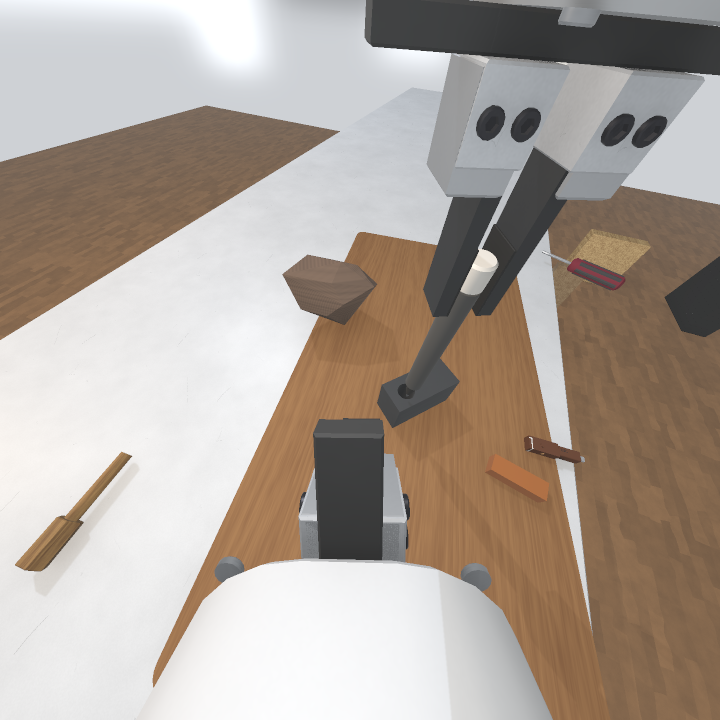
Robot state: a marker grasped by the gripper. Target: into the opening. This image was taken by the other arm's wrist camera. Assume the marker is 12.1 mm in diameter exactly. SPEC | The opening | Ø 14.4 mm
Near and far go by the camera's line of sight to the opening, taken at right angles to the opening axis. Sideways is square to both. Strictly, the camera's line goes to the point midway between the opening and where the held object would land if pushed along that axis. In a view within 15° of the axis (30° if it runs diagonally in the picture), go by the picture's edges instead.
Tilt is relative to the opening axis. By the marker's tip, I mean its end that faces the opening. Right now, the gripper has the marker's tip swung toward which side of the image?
Left
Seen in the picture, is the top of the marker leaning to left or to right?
right
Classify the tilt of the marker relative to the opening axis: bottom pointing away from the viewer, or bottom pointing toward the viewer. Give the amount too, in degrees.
4° away
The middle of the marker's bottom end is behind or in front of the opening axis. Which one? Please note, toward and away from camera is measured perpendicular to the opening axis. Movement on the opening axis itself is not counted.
In front
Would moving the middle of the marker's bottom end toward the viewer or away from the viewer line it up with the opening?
Away
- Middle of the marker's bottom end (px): [406, 395]
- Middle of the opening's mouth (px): [406, 391]
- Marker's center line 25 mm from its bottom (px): [413, 382]
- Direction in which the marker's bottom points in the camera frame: [-0.05, 0.50, 0.86]
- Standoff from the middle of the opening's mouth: 4.3 mm
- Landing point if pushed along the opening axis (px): [405, 398]
